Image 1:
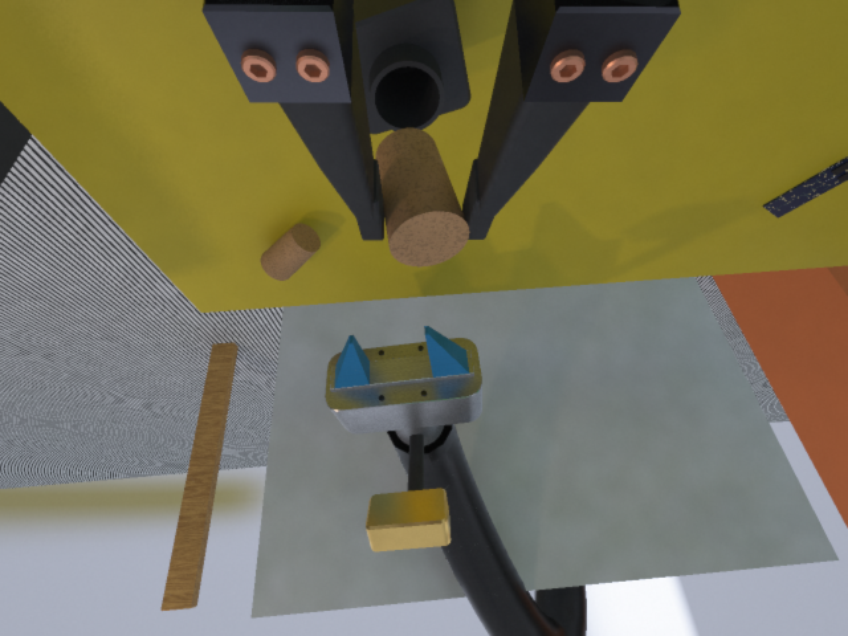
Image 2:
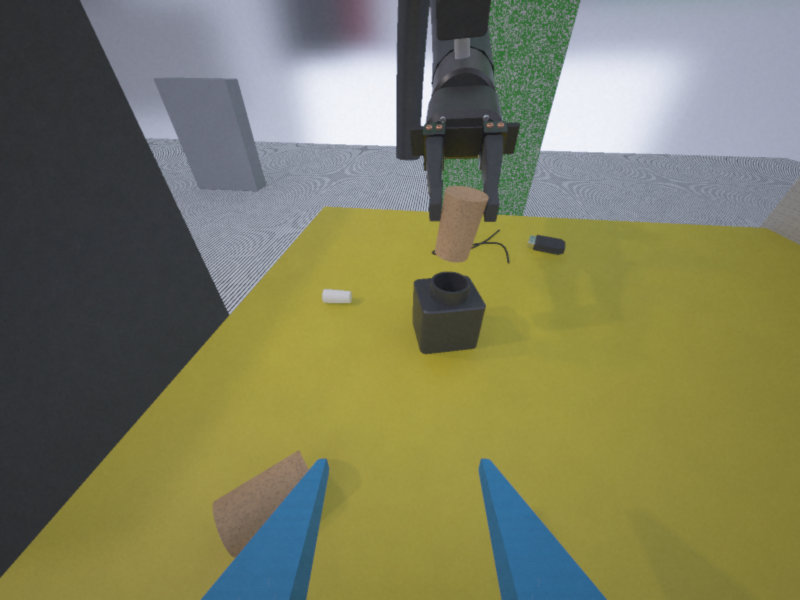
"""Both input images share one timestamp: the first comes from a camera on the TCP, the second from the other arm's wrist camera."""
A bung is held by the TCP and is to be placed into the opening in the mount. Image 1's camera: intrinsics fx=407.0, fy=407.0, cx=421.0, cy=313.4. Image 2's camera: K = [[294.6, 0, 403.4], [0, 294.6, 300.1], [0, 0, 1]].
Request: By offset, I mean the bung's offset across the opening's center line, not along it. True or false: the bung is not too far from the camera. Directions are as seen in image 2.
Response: True

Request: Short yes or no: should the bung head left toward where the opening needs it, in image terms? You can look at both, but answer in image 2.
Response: No

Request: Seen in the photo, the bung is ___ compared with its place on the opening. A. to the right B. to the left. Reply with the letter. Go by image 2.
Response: B

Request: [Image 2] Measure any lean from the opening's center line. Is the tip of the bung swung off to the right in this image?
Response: No.
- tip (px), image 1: [406, 156]
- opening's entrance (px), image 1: [407, 99]
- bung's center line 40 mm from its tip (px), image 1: [427, 232]
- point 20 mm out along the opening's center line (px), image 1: [410, 130]
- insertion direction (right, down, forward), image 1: [-0.08, -0.86, 0.50]
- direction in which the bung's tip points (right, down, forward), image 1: [-0.20, -0.85, 0.49]
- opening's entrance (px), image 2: [450, 281]
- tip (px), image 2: [451, 253]
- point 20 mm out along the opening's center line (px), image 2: [453, 260]
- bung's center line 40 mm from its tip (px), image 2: [465, 199]
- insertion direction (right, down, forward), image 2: [-0.01, 0.79, 0.62]
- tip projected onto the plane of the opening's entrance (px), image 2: [447, 285]
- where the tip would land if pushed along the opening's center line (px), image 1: [402, 111]
